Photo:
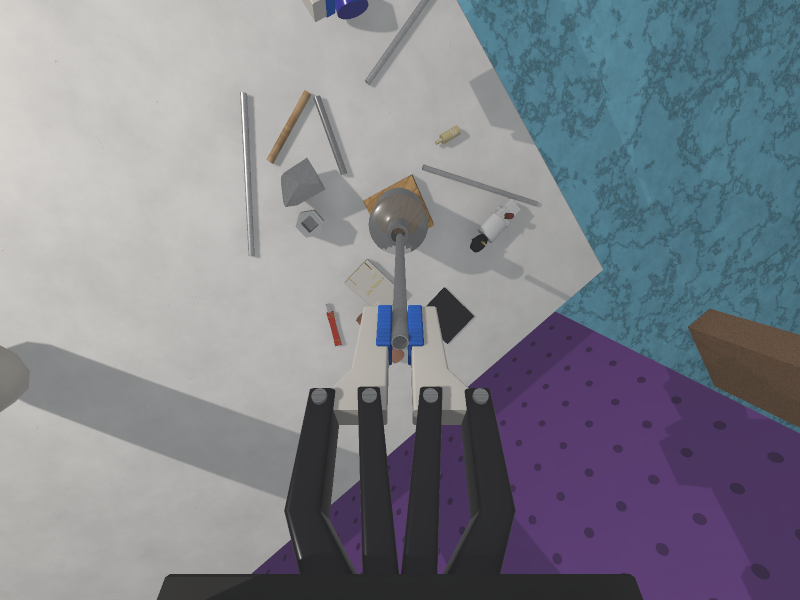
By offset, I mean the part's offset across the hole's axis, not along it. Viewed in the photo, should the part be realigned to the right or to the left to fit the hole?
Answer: Left
